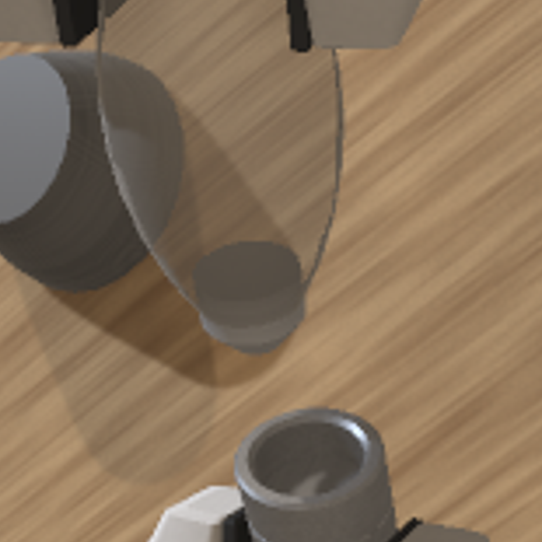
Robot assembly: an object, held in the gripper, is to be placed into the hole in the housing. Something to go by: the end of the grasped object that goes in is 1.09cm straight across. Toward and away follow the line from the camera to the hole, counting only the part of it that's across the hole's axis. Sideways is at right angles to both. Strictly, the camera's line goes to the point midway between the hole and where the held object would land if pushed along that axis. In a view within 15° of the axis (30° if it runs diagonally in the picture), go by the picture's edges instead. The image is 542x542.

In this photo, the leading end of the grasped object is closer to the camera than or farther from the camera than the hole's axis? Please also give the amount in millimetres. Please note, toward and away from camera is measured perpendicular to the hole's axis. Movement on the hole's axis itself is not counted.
8.9 mm farther
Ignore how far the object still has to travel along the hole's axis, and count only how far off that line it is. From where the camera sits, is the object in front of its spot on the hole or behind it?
behind
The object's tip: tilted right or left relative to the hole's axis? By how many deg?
1° left
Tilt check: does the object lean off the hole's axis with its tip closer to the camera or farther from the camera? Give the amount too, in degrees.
1° farther
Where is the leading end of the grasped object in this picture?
x=258, y=338
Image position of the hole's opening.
x=308, y=453
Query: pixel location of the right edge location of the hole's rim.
x=362, y=443
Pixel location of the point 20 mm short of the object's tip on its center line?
x=230, y=165
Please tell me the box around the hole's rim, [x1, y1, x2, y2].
[252, 417, 363, 492]
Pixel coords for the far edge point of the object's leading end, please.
x=255, y=323
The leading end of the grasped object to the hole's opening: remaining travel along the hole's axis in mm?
8.8 mm
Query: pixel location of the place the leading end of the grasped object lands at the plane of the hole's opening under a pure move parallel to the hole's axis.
x=272, y=405
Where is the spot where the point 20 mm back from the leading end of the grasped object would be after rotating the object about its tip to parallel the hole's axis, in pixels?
x=226, y=163
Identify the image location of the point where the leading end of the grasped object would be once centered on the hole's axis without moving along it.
x=294, y=385
